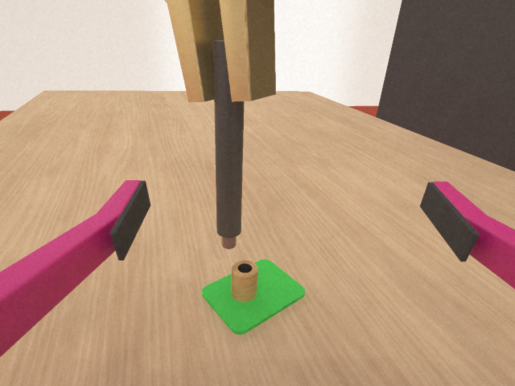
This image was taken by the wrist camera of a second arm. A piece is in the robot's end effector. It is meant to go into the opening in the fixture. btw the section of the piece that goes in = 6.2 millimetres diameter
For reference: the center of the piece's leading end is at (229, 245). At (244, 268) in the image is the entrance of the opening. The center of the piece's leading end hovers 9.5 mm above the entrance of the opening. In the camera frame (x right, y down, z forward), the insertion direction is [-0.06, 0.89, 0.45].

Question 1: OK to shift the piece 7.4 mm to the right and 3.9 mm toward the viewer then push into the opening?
Yes. It's already straight, so go ahead.
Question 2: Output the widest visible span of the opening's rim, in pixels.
14
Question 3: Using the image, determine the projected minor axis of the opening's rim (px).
10
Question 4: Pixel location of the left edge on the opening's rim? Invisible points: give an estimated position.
(237, 268)
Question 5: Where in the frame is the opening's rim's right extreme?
(252, 268)
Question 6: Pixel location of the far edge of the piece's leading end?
(229, 240)
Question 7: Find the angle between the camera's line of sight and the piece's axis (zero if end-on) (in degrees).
53
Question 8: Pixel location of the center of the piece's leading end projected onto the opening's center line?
(245, 250)
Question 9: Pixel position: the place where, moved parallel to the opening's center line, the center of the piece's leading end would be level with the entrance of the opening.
(228, 262)
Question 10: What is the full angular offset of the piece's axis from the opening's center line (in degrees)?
1
